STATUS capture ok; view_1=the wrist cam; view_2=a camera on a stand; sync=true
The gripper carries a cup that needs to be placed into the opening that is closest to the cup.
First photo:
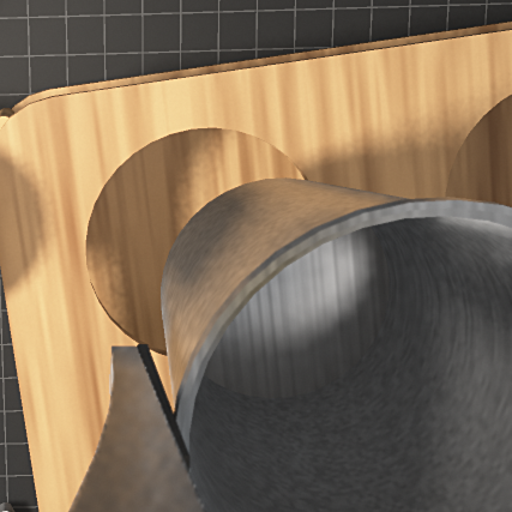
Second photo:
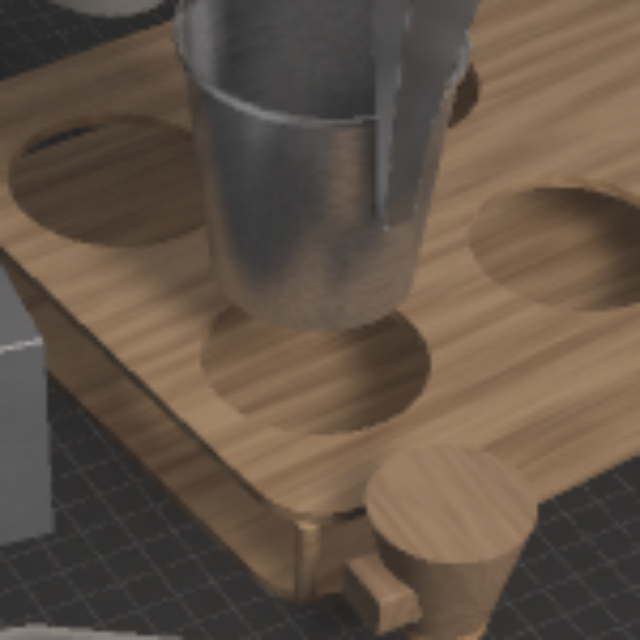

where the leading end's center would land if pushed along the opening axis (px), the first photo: (252, 267)
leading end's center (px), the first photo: (276, 291)
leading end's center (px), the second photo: (313, 265)
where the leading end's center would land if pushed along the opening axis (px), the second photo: (311, 325)
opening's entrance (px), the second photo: (316, 357)
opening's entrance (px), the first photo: (205, 247)
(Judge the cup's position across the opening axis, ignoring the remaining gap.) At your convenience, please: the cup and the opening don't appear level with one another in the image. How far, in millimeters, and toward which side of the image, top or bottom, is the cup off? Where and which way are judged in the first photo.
Toward the bottom, 4.8 mm
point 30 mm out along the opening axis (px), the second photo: (320, 261)
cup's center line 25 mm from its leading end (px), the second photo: (317, 183)
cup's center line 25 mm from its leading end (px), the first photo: (316, 334)
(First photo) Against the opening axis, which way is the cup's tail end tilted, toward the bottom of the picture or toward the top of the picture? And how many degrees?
0.0°
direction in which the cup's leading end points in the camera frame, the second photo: [-0.14, 0.67, 0.72]
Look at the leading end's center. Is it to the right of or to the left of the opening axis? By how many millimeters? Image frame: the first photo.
right, 11.2 mm
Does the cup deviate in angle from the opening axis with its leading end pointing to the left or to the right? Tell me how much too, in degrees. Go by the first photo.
0.0°
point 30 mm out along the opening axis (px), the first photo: (237, 286)
